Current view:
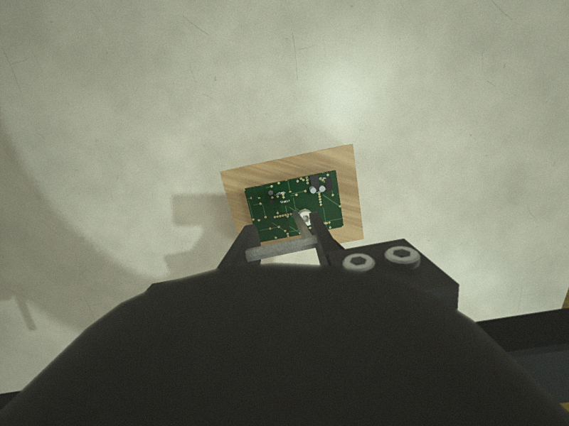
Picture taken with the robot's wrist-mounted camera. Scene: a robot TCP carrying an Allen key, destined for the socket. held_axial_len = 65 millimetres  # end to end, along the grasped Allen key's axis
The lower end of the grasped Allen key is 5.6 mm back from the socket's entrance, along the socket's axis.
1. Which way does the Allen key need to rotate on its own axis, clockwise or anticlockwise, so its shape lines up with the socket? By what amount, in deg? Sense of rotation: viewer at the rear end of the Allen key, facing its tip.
Can't tell exactly from this view: probably between 8° clockwise and 29° anticlockwise. A closer look or another angle would help.
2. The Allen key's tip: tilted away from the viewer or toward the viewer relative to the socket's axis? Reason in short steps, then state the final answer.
If it were straight, the Allen key would be seen about 16° from end-on
It's seen about 10° from end-on
Its rear end leans 16 - 10 = 6° toward the viewer, so its tip points away from the viewer
Final answer: Away
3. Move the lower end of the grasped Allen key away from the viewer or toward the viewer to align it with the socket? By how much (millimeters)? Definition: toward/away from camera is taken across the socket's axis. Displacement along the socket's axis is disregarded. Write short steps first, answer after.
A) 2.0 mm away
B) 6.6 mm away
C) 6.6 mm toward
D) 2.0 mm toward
Tip at [295, 213], socket at [305, 219]
Gap along the axis ≈ 5.6 mm
Pushed straight in, it lands at [295, 211]
Its miss has a component of 9.7 px toward the viewer
Scale that way ≈ 1.47 px/mm
Offset = 9.7 / 1.47 = 6.6 mm
Final answer: B
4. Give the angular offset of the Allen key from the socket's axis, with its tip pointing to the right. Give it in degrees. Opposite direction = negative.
-4
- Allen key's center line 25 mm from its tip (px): [299, 221]
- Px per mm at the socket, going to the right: 1.5
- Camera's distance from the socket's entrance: 14.3 cm
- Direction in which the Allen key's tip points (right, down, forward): [-0.03, -0.15, 0.99]
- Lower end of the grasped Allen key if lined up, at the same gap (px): [306, 221]
